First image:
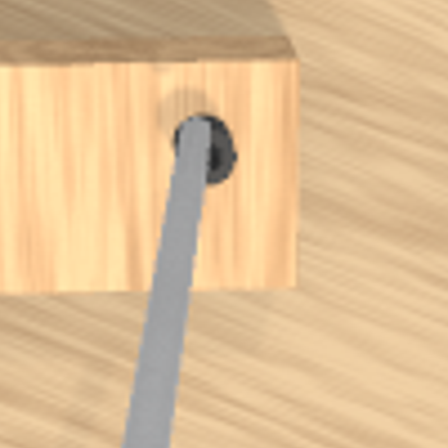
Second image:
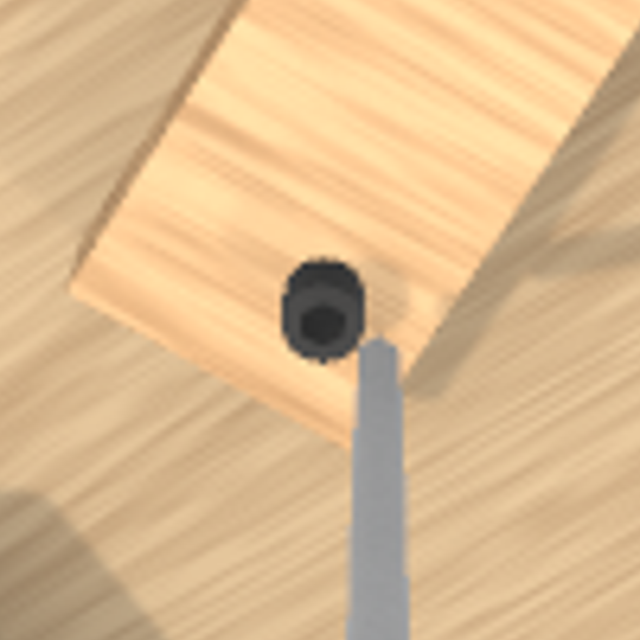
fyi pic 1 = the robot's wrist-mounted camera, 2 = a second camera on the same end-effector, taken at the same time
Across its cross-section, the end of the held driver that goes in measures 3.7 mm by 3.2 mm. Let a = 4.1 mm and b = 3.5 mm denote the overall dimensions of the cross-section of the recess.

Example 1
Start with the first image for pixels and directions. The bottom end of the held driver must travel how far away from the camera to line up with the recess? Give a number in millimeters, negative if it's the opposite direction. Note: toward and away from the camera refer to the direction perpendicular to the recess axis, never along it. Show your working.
The first image: tip at (196,129), recess at (206,158)
The second image: tip at (378,357), recess at (322,324)
Let g be the gap along the axis, d the offset away from the first image's camera, and s the offset to the right in the first image
s ≈ -0.3 mm
In the first image it looks -3.3 mm out along the axis: 0.36 g + 0.93 d = -3.3
In the second image it looks 2.3 mm out along the axis: 0.44 g - 0.24 d + 0.86 s = 2.3
Solving: g = 3.2 mm, d = -4.8 mm
Answer: 4.8

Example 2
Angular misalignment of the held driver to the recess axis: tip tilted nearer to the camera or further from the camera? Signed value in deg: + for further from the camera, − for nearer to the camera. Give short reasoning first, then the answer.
Tip at (196,129)
50 mm back along its center line: (156,382)
If it were straight, that would be at (245,333)
The difference has a component of 32.2 px further from the camera
At about 11.16 px/mm, that's 32.2 / 11.16 = 2.9 mm
Its tail end leans asin(2.9 / 50) = 3° that way, so its tip points nearer to the camera
Answer: -3

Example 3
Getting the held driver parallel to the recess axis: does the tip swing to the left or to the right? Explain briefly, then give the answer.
Tip at (196,129)
50 mm back along its center line: (156,382)
If it were straight, that would be at (245,333)
The difference has a component of 99.3 px to the left
At about 12.16 px/mm, that's 99.3 / 12.16 = 8.2 mm
Its tail end leans asin(8.2 / 50) = 9° that way, so its tip points to the right
Answer: left

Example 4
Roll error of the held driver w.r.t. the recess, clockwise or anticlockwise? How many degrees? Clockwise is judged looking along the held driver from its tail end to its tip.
Can't tell exactly from this view: probably between 24° clockwise and 10° anticlockwise. A closer look or another angle would help.

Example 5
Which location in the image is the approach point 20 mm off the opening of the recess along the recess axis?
(223,226)

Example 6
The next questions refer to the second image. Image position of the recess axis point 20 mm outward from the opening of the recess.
(316,447)

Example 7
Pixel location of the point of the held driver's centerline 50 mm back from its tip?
(378,610)

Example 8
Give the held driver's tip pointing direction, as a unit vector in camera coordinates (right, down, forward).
[0.03, -0.03, 1.00]

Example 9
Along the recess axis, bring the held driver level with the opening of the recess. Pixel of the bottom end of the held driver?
(378,338)

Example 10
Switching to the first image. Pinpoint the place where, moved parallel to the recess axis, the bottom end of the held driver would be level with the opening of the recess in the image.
(194,120)
